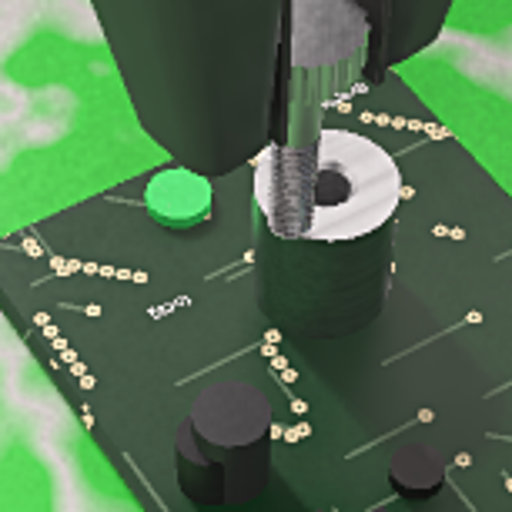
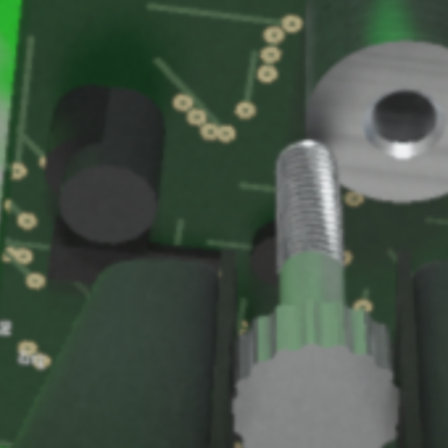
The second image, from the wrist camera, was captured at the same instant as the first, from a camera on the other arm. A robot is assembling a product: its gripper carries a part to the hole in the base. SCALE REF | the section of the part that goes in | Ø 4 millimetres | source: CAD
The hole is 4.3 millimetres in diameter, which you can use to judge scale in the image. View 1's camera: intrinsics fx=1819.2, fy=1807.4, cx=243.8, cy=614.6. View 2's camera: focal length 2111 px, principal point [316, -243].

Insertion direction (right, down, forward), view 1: [-0.01, 0.49, 0.87]
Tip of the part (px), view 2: [307, 164]
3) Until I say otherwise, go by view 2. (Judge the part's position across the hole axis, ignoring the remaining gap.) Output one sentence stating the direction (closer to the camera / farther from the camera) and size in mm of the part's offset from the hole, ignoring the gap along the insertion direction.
The part is 1.9 mm farther from the camera.
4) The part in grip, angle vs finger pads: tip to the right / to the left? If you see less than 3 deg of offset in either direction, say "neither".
neither
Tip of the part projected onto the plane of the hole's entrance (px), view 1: [289, 234]
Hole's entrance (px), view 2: [404, 123]
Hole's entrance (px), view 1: [327, 183]
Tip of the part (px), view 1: [289, 222]
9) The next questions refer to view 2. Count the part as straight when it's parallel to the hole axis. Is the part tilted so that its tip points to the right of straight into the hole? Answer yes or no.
no
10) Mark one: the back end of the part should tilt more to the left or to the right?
left
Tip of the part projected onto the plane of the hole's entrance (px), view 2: [307, 149]
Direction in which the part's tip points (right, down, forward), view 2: [-0.03, -0.46, 0.89]
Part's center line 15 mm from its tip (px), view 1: [299, 87]
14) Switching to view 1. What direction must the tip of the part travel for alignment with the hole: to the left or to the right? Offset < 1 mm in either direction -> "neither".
Right
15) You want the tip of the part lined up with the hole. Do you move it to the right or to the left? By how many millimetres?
Right, 3.0 mm
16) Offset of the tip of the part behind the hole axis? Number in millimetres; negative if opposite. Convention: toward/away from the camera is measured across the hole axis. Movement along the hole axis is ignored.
-5.8
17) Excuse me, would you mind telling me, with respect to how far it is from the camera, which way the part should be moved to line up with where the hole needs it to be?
Farther from the camera
